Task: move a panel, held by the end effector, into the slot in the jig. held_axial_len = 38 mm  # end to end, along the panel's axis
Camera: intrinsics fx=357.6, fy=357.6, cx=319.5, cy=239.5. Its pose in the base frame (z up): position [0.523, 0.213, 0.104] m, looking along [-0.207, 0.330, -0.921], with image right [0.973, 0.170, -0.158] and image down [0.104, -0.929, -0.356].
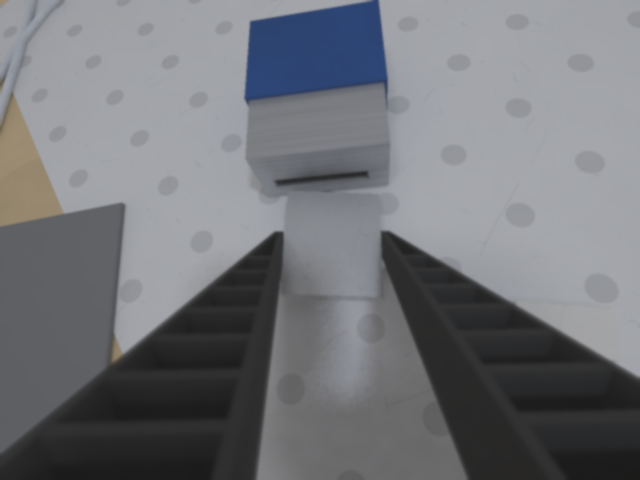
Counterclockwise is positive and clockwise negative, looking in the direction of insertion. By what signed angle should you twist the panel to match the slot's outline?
+11°
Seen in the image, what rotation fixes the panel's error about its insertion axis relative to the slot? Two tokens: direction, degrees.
anticlockwise 11
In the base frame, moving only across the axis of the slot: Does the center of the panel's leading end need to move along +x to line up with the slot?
No
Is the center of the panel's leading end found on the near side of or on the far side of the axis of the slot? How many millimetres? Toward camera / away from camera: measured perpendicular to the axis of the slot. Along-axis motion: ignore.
1 mm to the far side
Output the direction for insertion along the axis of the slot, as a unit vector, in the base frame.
[-0.19, 0.98, 0.00]
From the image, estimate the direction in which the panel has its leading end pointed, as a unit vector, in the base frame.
[-0.15, 0.99, -0.04]
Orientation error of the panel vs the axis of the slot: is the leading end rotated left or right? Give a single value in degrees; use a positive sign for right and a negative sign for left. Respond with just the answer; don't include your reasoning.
3
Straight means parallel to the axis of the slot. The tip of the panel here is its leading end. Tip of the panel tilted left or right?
Right
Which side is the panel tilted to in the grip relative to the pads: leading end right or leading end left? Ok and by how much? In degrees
3° right
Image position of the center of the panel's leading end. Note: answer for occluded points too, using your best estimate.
(333, 194)
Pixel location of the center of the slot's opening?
(321, 180)
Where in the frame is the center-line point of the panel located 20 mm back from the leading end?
(332, 245)
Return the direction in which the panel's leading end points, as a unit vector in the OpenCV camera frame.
[0.03, -0.92, 0.39]
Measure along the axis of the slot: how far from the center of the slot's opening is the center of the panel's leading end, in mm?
6 mm
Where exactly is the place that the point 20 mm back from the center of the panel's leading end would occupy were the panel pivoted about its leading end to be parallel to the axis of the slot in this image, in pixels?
(335, 246)
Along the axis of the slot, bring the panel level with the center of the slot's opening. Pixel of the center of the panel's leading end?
(332, 181)
